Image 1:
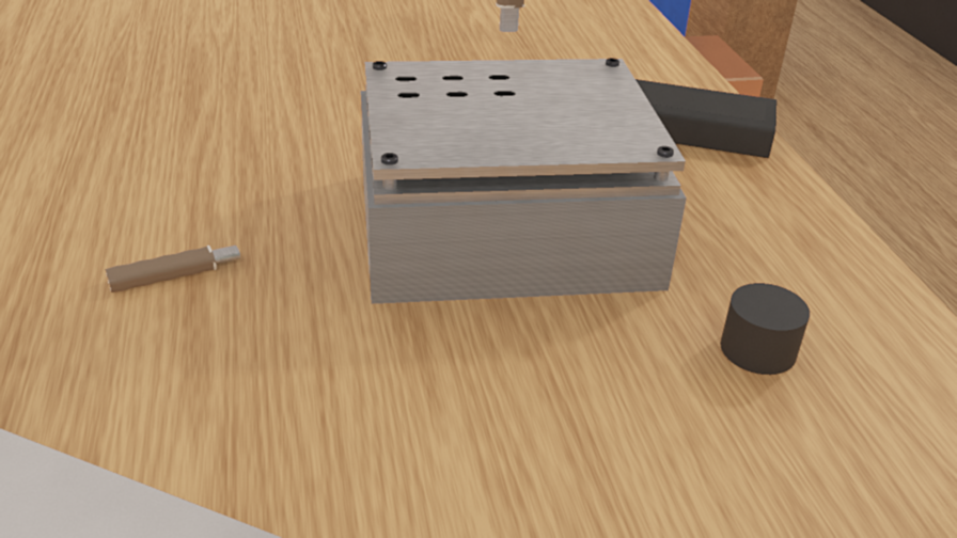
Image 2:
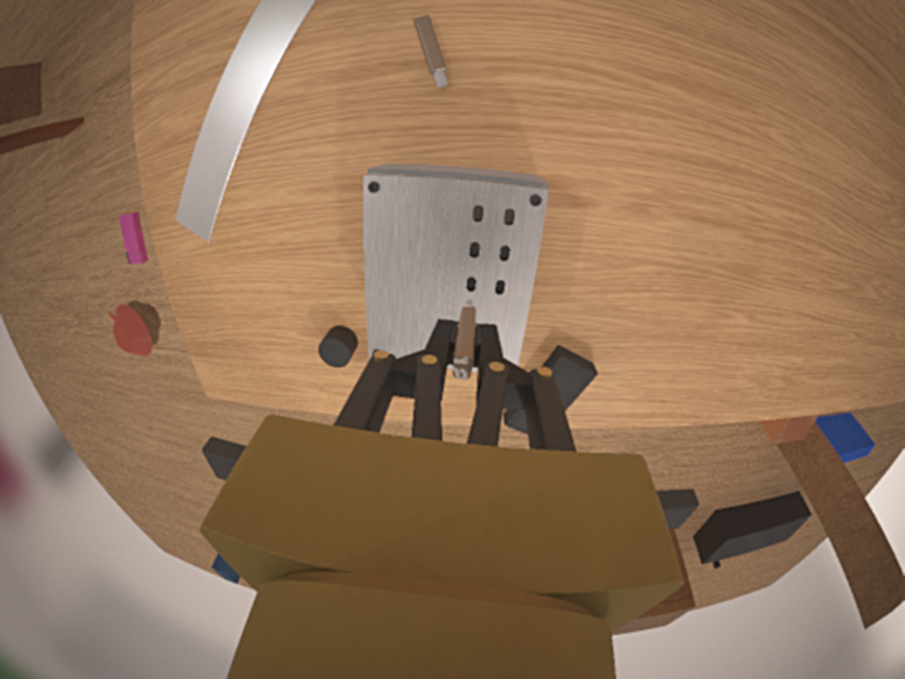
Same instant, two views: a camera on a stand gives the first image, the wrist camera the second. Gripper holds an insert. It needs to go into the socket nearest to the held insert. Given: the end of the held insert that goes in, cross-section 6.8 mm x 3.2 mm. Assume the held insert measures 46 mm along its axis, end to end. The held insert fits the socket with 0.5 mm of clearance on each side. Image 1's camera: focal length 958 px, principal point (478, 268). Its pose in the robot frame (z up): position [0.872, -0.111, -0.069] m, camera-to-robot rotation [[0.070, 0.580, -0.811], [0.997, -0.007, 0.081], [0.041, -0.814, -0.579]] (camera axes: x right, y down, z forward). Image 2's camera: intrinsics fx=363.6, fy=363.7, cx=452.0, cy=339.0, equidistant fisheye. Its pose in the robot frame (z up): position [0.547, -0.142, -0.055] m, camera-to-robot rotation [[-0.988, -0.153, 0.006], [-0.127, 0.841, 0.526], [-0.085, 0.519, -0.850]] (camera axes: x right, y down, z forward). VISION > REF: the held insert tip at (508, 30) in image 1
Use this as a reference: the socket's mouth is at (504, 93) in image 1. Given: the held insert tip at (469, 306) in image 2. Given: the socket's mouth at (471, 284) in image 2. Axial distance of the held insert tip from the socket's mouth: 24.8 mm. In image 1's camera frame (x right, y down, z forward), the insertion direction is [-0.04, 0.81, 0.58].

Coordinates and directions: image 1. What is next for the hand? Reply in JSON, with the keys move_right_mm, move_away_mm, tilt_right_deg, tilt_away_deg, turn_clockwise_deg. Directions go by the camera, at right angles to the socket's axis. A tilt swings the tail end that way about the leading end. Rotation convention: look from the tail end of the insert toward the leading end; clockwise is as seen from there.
{"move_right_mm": 0.0, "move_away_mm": 0.0, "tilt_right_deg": 0, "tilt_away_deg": 0, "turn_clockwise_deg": 0}
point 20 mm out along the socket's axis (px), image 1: (507, 42)
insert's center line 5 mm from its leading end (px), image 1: (509, 16)
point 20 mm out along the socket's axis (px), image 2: (469, 301)
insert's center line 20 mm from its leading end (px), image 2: (466, 328)
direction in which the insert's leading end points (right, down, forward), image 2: [0.08, -0.52, 0.85]
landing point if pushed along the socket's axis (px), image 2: (471, 284)
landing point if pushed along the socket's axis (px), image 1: (504, 93)
